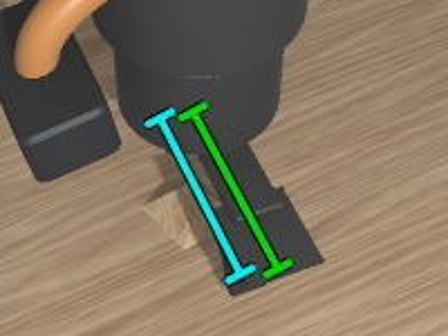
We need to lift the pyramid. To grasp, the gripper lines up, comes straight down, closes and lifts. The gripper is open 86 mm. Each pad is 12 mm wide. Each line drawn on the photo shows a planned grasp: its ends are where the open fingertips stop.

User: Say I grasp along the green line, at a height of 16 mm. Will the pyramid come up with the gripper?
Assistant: No
